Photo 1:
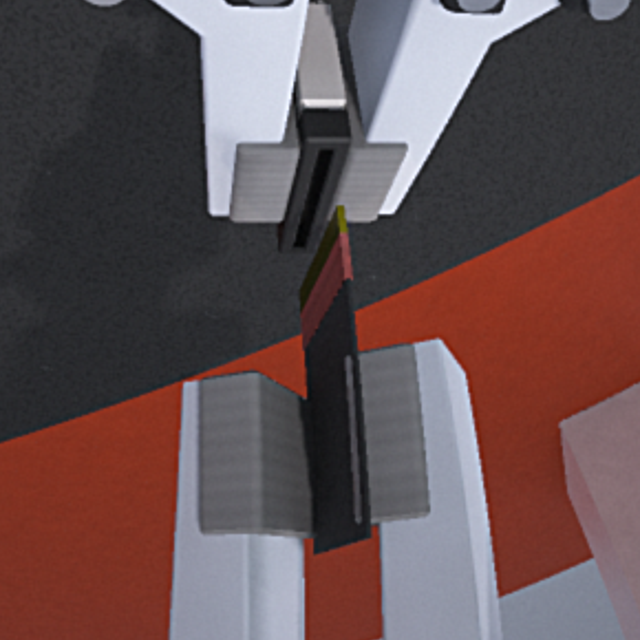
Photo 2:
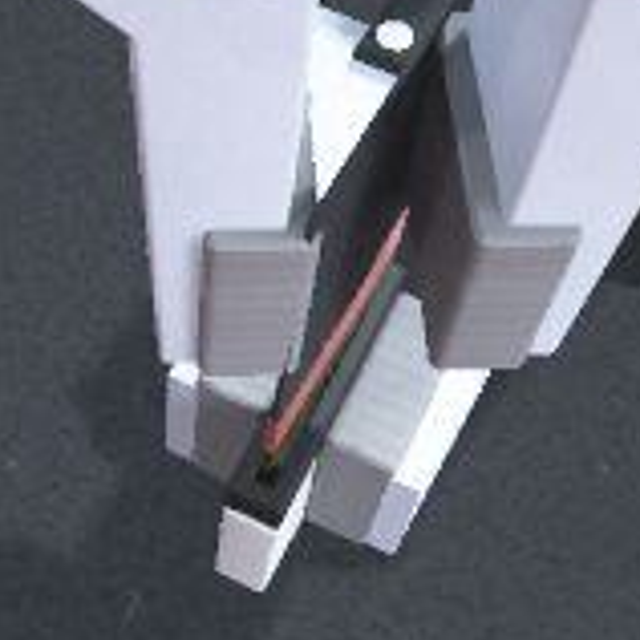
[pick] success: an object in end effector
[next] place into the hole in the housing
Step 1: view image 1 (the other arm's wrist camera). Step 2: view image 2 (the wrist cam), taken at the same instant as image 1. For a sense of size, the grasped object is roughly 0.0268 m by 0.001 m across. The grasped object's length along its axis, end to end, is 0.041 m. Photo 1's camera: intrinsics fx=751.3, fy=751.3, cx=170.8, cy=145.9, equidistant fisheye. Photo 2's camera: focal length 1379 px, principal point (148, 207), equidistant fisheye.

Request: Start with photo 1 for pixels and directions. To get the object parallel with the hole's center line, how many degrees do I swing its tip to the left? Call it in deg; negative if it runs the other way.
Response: 0
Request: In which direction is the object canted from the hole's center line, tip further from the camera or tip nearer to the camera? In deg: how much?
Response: 0°
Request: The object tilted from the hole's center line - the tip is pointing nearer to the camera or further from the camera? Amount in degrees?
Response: 0°
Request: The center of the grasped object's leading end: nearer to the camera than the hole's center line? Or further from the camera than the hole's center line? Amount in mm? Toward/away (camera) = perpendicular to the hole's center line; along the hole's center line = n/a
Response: 2.4 mm further
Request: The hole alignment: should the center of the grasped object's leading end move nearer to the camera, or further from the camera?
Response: Nearer
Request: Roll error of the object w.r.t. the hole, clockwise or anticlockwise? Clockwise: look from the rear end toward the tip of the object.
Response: Clockwise
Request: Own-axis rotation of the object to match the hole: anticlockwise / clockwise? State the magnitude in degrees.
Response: 3° anticlockwise
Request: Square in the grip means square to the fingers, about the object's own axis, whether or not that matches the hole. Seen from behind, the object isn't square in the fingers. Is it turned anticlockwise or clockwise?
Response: clockwise
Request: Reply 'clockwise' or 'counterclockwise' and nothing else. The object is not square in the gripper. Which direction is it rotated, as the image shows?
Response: clockwise
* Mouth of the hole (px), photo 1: (311, 205)
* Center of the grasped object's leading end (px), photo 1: (319, 252)
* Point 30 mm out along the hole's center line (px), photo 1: (328, 412)
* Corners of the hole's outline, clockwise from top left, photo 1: (319, 150), (334, 150), (304, 249), (292, 249)
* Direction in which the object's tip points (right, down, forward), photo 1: [0.01, -0.83, 0.56]
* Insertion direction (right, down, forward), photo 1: [0.01, -0.83, 0.56]
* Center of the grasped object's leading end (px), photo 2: (329, 361)
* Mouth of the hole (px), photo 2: (322, 371)
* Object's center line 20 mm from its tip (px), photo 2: (356, 247)
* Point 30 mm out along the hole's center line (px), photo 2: (363, 200)
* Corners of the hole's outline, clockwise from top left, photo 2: (367, 266), (384, 273), (272, 486), (254, 477)
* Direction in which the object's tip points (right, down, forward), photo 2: [-0.01, 0.58, 0.82]
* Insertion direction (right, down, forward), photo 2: [-0.01, 0.58, 0.82]
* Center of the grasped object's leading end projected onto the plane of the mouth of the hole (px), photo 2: (321, 392)
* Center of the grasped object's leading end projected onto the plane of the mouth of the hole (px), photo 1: (315, 212)
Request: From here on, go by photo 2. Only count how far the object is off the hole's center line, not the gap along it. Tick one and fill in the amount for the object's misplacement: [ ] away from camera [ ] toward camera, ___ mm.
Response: Toward camera, 2.4 mm
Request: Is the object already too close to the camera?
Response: Yes
